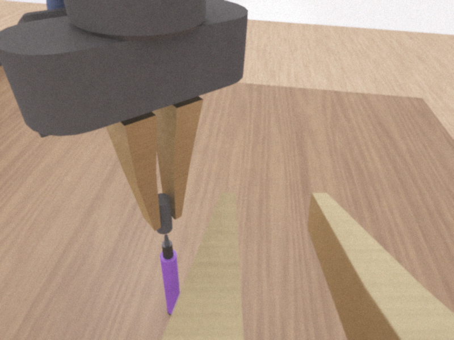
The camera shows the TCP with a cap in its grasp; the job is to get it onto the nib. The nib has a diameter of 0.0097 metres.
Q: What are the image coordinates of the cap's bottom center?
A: (164, 228)
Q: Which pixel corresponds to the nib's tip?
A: (166, 235)
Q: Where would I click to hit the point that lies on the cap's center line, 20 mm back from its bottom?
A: (162, 211)
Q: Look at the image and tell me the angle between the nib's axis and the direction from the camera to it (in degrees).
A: 39°
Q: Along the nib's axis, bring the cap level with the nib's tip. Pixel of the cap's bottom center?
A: (165, 234)
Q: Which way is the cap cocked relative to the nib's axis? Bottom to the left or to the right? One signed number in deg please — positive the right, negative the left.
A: 0
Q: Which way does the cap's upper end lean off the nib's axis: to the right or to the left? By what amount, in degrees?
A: 0°
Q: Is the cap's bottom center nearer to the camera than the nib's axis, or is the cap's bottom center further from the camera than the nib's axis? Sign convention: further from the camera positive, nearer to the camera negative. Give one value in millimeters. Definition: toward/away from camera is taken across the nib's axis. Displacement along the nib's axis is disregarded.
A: 1.4
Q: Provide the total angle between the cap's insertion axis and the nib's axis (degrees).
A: 0°
